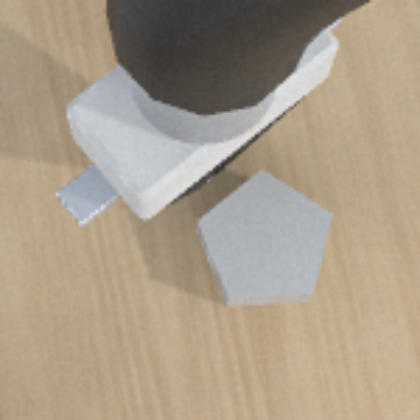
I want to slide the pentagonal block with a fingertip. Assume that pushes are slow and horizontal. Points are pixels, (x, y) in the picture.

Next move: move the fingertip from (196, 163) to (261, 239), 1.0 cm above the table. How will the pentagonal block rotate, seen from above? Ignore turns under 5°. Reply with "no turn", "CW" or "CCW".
no turn
